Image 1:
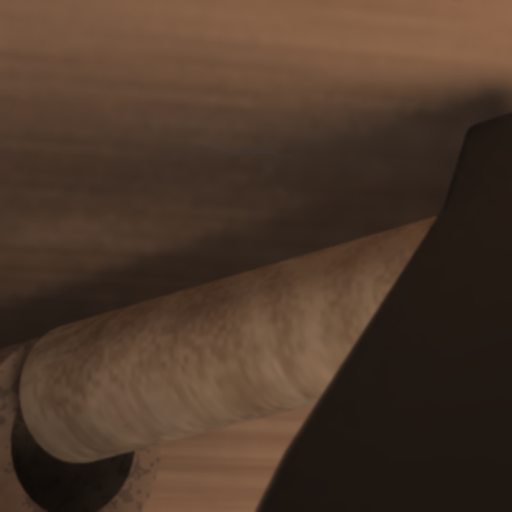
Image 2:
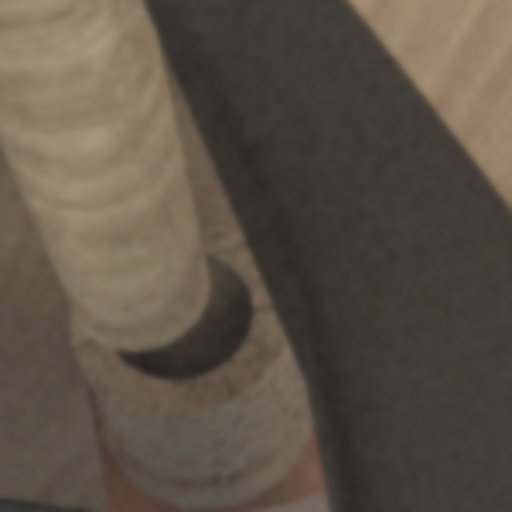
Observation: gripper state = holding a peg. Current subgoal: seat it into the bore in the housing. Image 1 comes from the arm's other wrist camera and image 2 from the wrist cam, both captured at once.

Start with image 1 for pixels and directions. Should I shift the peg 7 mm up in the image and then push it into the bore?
Not yet. That move goes the wrong way. Shift the peg 7 mm down in the image. Then guide it straight in.
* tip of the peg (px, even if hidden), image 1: (71, 394)
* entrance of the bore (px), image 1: (78, 439)
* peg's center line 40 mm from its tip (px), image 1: (301, 331)
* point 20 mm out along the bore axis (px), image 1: (190, 408)
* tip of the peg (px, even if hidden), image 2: (141, 295)
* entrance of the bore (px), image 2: (179, 314)
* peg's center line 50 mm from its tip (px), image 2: (79, 99)
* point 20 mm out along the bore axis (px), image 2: (160, 250)
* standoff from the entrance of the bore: 0 mm
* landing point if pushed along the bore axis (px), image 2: (142, 296)
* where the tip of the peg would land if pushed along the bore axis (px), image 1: (69, 395)

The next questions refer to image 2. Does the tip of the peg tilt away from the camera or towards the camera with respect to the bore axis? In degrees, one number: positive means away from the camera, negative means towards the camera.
0

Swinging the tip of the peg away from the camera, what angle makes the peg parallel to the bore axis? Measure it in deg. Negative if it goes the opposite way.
0
